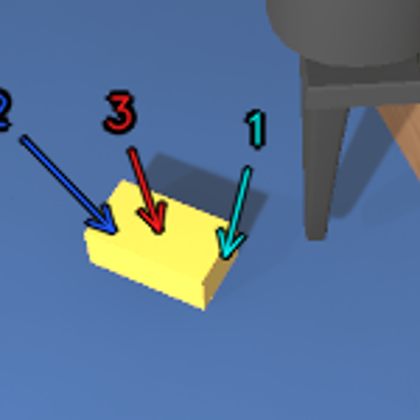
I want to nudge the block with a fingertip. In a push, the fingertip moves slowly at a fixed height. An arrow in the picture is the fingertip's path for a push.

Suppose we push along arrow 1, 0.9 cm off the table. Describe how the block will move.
It slides, and turns clockwise by about 25° (seen from above).

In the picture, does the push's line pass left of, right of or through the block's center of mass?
Right of it

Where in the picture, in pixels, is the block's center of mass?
[162, 243]

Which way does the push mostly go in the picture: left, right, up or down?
down

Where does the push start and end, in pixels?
From [247, 169] to [225, 255]
